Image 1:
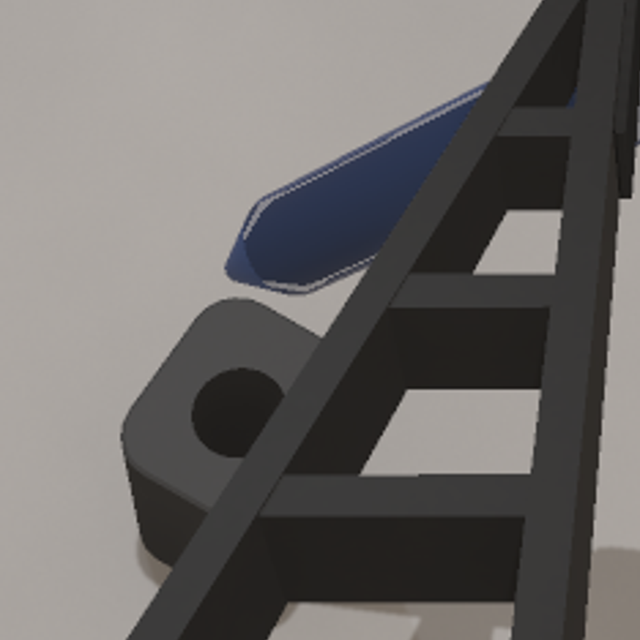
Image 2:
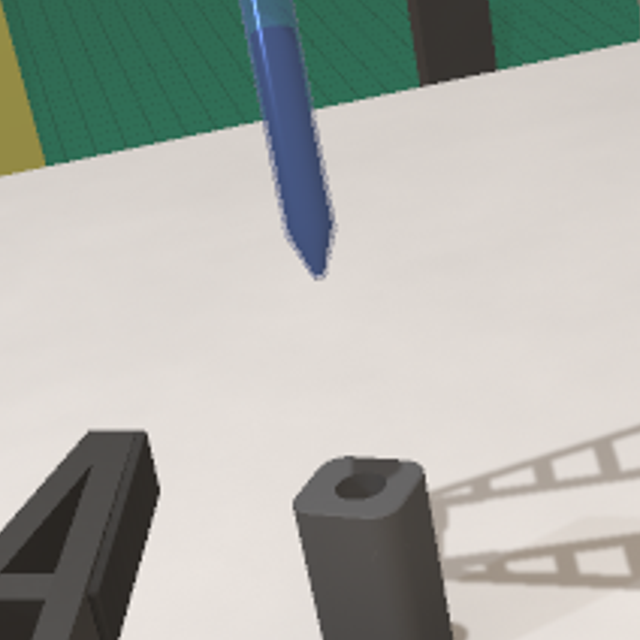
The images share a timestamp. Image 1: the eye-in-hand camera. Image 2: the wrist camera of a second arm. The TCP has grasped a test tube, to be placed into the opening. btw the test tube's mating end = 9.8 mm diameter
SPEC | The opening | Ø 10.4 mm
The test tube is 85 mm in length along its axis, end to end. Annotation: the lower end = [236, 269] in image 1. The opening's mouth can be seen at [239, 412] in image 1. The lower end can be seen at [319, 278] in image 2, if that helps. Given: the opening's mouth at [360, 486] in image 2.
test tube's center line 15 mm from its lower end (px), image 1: [331, 223]
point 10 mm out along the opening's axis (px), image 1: [239, 385]
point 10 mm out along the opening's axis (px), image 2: [352, 443]
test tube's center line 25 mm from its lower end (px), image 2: [294, 147]
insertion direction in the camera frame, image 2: [0.10, 0.86, 0.51]
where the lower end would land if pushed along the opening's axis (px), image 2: [360, 486]
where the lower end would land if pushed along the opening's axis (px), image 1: [238, 411]
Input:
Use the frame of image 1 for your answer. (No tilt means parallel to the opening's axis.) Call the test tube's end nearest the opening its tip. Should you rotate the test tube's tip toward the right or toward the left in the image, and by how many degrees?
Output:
Toward the right, 33°
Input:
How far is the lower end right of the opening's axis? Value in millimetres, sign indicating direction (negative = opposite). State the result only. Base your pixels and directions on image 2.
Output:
-0.1
